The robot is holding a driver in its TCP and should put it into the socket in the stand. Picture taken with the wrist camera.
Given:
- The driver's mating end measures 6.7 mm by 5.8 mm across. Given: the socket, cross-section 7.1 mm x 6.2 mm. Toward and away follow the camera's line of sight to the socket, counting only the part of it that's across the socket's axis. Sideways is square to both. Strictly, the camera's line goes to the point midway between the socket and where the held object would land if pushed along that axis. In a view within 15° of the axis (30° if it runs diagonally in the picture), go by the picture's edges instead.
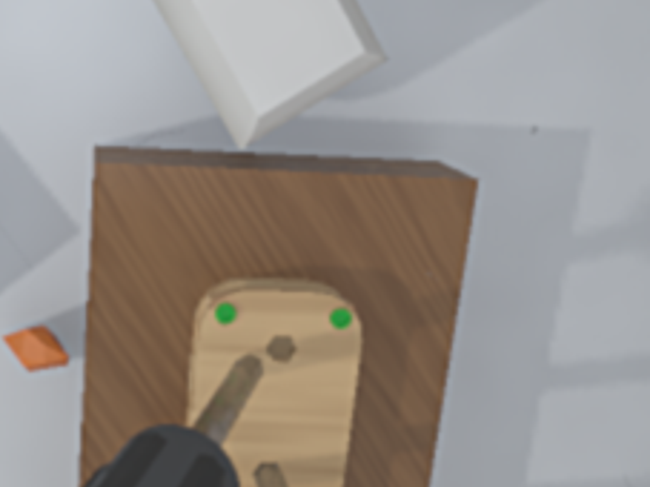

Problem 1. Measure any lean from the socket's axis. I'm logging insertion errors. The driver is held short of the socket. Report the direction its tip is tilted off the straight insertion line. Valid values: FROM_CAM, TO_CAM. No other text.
FROM_CAM
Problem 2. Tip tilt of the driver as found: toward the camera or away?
As found, the tip is tilted 11° away from the camera.
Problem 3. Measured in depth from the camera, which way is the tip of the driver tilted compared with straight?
Away from the camera
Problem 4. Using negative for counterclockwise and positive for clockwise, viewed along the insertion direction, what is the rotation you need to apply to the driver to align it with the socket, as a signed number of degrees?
-20°
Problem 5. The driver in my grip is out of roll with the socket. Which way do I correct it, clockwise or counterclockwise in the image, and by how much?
Counterclockwise, by 20°.
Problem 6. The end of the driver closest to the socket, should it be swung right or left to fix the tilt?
It should be swung left.
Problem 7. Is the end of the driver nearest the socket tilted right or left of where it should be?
right
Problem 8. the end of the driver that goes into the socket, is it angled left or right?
right
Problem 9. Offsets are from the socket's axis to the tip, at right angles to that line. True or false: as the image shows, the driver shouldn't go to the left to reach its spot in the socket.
True
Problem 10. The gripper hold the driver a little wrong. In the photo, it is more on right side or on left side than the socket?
Left side
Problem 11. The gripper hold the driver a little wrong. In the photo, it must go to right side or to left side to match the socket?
Right side
